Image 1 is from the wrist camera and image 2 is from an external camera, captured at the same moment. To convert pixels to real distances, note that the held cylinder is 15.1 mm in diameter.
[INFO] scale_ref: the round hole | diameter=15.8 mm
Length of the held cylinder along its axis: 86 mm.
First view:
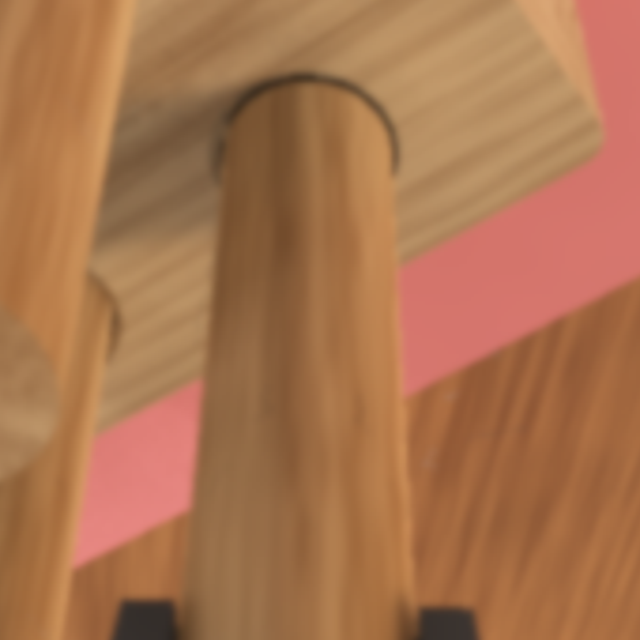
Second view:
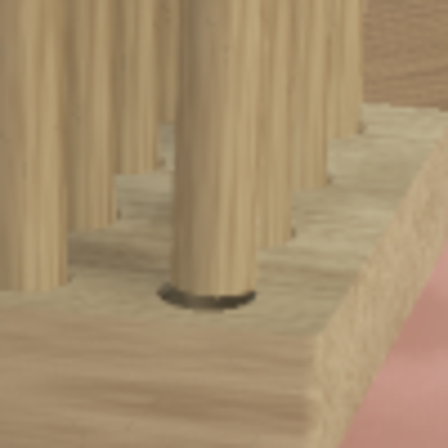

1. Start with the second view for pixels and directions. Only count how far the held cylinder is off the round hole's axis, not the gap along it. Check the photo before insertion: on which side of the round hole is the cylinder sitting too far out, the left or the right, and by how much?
The right, 1.1 mm

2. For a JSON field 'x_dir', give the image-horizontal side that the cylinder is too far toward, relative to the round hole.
right
